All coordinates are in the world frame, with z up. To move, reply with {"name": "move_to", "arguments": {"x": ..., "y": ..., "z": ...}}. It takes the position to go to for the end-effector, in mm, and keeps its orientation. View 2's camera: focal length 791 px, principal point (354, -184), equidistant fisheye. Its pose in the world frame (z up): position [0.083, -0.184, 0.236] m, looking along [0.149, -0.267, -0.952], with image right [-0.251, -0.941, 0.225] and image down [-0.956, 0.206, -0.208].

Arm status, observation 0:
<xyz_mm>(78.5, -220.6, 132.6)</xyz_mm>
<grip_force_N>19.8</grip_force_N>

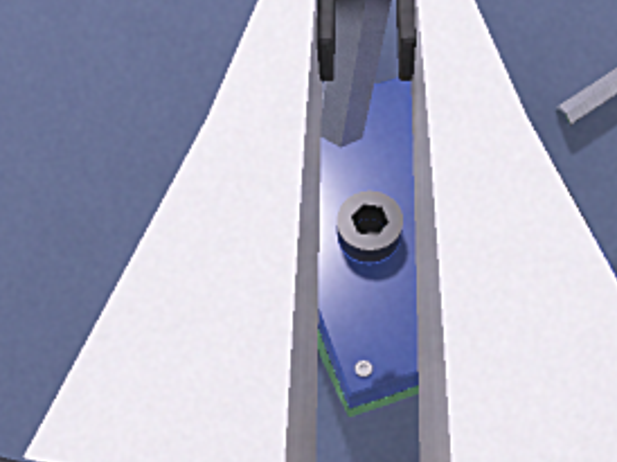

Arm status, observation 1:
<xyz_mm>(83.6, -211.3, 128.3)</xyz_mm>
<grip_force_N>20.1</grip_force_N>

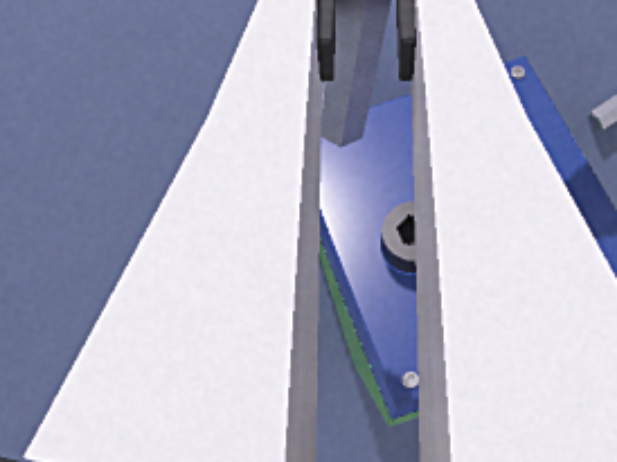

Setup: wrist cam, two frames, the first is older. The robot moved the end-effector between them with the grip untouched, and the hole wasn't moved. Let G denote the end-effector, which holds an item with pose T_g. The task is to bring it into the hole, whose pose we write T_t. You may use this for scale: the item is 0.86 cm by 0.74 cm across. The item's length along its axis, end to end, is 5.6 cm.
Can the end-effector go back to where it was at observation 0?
{"name": "move_to", "arguments": {"x": 78.5, "y": -220.6, "z": 132.6}}
